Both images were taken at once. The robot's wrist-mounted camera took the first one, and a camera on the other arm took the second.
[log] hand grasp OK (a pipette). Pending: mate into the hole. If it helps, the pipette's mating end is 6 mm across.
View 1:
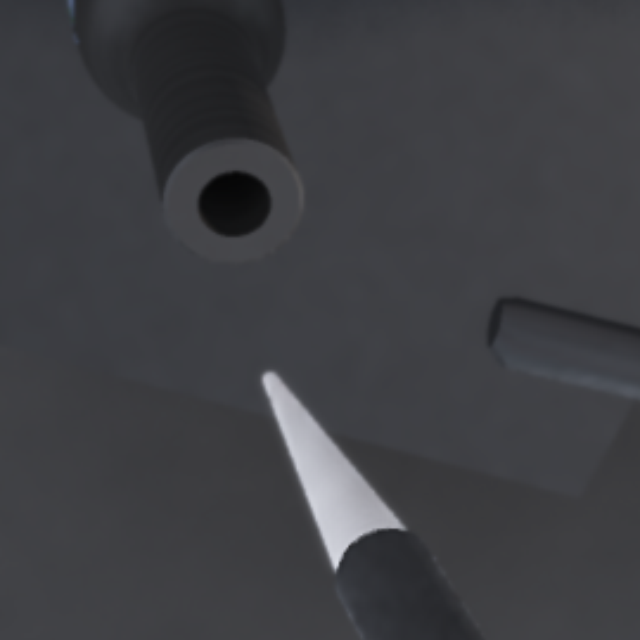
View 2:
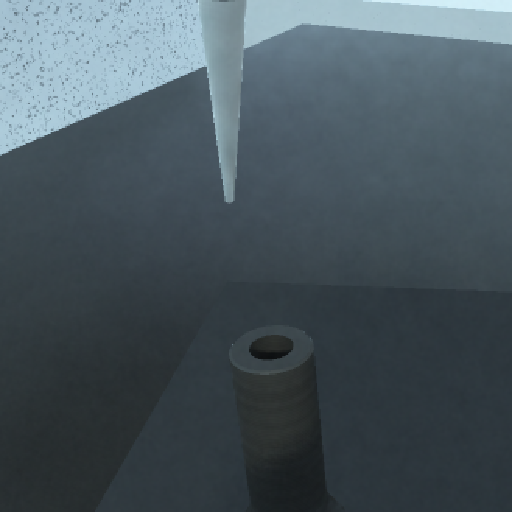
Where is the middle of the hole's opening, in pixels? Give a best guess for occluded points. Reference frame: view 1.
(234, 204)
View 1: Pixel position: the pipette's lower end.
(269, 378)
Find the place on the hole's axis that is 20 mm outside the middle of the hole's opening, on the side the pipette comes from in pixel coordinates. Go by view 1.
(266, 311)
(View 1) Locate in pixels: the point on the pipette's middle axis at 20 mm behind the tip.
(340, 499)
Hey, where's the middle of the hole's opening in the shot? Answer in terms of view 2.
(271, 347)
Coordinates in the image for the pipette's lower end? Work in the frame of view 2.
(229, 200)
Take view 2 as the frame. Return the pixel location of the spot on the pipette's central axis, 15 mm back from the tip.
(225, 101)
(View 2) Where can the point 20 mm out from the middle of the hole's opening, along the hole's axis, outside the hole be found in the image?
(257, 231)
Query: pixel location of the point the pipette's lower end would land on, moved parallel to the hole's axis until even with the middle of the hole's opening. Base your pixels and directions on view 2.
(249, 349)
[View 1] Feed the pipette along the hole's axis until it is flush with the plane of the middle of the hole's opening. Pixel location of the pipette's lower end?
(229, 237)
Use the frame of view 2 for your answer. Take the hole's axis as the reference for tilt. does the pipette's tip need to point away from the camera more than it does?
no
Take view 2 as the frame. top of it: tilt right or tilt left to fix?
left
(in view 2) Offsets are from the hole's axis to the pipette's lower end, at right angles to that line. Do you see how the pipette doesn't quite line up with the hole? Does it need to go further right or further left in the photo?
It needs to go further right.
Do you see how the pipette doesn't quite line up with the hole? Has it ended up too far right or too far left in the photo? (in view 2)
It's ended up too far left.
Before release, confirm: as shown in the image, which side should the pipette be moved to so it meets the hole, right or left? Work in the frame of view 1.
Right
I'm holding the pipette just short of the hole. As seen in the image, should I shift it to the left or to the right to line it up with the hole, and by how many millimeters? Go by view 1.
To the right, 1.3 mm
